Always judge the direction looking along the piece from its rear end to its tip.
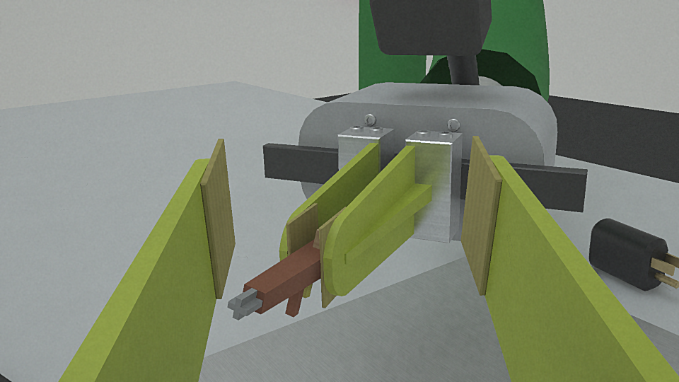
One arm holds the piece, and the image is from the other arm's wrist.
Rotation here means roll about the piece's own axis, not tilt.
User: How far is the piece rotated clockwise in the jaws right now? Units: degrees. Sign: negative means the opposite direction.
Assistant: -13
